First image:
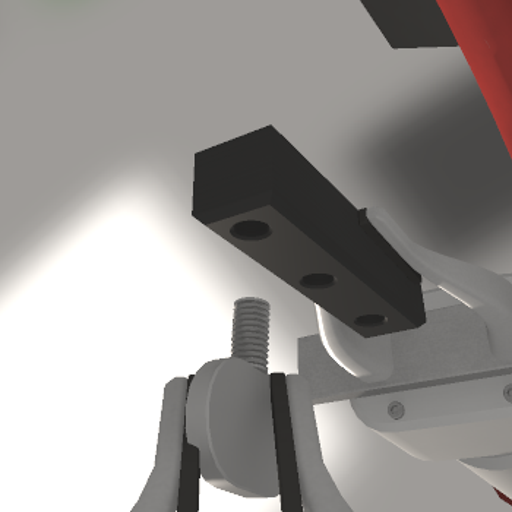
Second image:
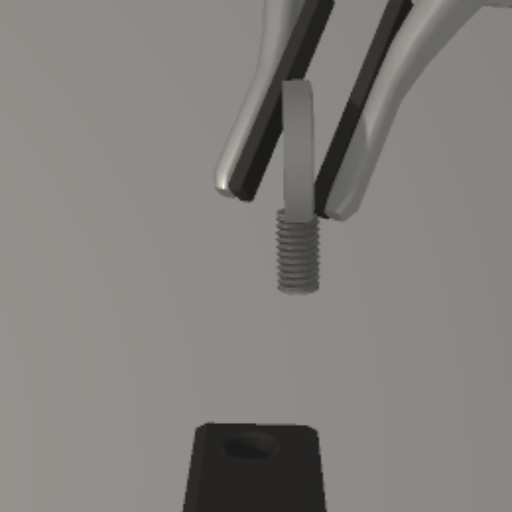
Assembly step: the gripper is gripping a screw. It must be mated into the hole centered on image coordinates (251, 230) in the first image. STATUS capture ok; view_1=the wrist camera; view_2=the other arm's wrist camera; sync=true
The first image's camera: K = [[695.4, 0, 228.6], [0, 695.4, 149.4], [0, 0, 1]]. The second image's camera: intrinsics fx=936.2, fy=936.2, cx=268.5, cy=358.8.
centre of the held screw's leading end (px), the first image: (252, 303)
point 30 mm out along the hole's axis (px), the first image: (252, 392)
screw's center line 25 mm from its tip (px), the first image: (243, 473)
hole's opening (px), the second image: (250, 444)
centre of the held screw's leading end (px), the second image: (298, 289)
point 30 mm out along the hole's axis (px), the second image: (254, 229)
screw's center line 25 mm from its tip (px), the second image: (296, 101)
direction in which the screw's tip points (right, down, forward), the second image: [0.02, 0.94, 0.35]
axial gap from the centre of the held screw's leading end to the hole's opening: 0.0193 m
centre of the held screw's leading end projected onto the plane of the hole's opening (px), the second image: (293, 415)
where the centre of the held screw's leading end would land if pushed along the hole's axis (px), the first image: (251, 199)
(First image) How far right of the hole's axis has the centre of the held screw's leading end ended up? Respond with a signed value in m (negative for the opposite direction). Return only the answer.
0.0001
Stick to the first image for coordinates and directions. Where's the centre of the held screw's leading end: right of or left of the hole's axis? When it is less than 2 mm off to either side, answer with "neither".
neither
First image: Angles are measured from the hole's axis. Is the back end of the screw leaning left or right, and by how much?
Left, 3°
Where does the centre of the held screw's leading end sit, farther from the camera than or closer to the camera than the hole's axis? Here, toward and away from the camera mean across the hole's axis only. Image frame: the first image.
closer
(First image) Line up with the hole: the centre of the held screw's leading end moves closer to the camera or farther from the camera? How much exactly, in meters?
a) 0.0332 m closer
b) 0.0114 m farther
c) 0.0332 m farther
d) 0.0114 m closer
b
